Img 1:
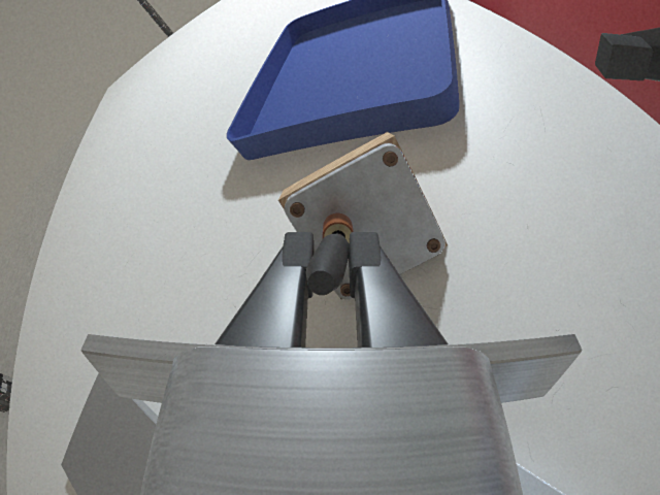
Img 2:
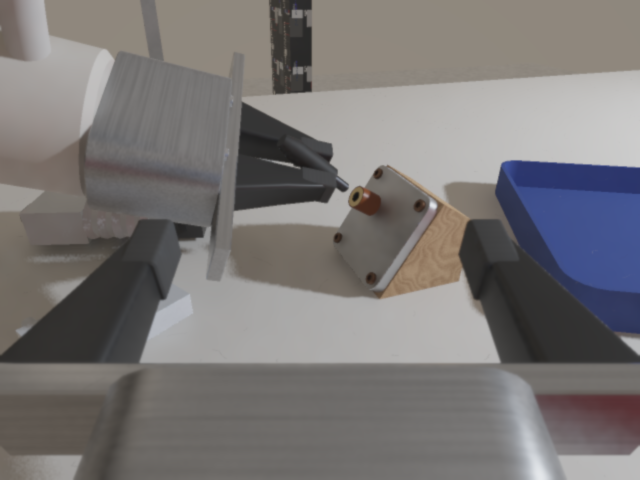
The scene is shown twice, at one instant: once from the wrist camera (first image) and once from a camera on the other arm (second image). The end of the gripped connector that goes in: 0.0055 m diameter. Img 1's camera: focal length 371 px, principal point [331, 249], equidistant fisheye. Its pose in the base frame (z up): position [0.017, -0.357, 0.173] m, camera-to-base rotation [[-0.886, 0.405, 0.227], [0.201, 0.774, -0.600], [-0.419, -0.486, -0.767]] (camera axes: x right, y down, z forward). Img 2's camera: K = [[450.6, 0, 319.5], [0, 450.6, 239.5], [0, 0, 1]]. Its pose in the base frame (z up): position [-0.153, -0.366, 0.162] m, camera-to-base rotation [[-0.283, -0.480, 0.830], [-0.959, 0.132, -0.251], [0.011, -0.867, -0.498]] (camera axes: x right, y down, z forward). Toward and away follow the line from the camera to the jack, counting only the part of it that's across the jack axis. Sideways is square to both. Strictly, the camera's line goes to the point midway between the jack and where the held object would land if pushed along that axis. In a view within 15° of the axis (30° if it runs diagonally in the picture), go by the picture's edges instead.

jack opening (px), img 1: [338, 237]
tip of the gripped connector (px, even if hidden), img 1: [337, 240]
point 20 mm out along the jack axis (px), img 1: [339, 258]
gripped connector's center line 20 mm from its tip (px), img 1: [331, 257]
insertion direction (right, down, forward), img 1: [0.00, -0.37, 0.93]
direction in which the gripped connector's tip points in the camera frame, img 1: [0.11, -0.27, 0.96]
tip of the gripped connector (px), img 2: [346, 188]
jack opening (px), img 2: [355, 196]
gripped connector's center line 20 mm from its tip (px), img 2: [317, 167]
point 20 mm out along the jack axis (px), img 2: [325, 181]
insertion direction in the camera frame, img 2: [0.79, 0.32, 0.53]
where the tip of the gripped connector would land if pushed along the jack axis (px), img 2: [357, 194]
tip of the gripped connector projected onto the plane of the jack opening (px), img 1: [337, 233]
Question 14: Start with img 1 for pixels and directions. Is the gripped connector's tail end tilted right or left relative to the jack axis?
left
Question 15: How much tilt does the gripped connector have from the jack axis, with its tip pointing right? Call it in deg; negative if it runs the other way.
+6
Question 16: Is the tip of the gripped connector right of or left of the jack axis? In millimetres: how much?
0 mm
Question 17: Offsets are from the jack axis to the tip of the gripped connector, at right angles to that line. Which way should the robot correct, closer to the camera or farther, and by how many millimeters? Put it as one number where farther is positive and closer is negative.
+2 mm
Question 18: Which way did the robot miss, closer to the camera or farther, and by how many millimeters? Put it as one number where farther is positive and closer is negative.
-2 mm
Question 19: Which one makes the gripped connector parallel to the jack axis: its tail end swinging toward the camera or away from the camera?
away
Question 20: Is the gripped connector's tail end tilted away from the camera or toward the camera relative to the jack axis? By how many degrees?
6 degrees toward
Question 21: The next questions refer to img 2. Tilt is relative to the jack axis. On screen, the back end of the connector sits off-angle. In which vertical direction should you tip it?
Down
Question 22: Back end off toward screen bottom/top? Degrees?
Toward screen top, 9°
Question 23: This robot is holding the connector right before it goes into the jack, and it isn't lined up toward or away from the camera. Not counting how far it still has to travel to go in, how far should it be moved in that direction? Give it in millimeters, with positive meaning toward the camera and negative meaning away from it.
-1 mm
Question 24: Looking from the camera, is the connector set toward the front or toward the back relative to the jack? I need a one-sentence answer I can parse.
It is set toward the front.
